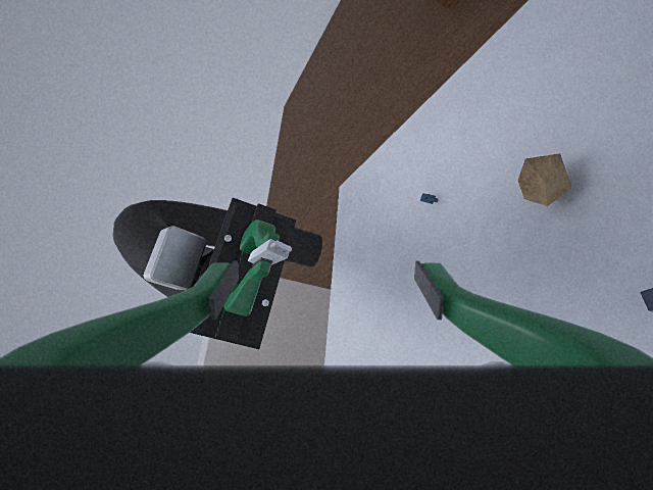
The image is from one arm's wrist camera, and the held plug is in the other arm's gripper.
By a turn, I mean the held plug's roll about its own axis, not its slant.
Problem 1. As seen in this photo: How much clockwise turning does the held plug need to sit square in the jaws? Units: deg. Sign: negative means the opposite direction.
-5
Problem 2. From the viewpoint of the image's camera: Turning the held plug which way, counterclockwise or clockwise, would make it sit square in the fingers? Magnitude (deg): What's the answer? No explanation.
counterclockwise, 5°
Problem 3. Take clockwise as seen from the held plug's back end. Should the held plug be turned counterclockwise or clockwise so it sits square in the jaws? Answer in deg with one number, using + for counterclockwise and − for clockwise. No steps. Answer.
-5
